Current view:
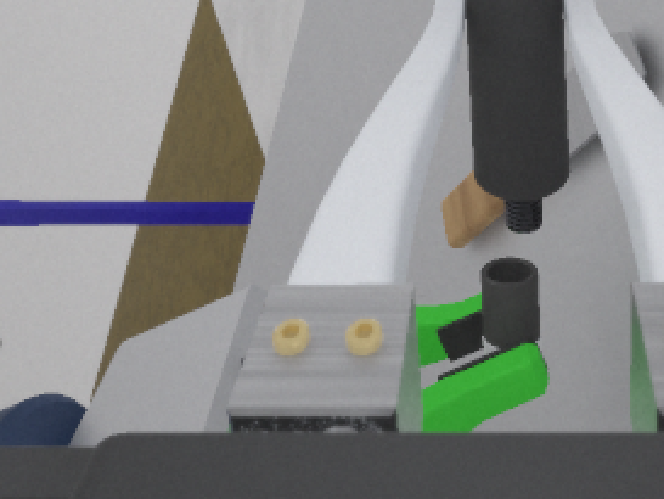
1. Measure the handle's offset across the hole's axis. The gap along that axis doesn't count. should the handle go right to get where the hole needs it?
no

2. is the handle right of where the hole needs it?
yes

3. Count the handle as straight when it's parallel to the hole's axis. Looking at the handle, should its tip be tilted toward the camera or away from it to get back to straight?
toward

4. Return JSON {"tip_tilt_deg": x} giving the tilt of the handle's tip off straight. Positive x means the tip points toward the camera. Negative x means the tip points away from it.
{"tip_tilt_deg": -14}
